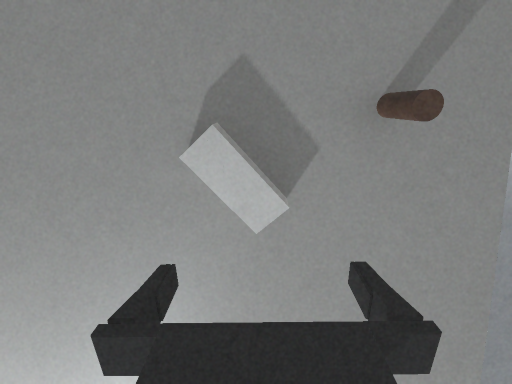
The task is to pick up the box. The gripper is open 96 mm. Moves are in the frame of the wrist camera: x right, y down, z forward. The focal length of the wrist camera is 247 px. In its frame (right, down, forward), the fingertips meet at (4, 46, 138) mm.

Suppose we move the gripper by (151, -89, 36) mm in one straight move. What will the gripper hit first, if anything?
Nothing

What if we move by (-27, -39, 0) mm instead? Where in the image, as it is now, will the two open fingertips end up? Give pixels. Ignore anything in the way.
(129, 204) and (300, 201)

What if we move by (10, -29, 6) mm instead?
(198, 221) and (362, 218)

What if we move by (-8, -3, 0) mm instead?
(164, 269) and (335, 267)

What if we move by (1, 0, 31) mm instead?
(192, 259) and (332, 257)

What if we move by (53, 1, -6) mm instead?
(271, 280) and (452, 278)

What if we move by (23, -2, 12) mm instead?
(221, 263) and (379, 261)

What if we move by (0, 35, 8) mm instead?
(181, 328) and (343, 326)

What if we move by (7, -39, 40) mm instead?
(204, 202) and (338, 199)
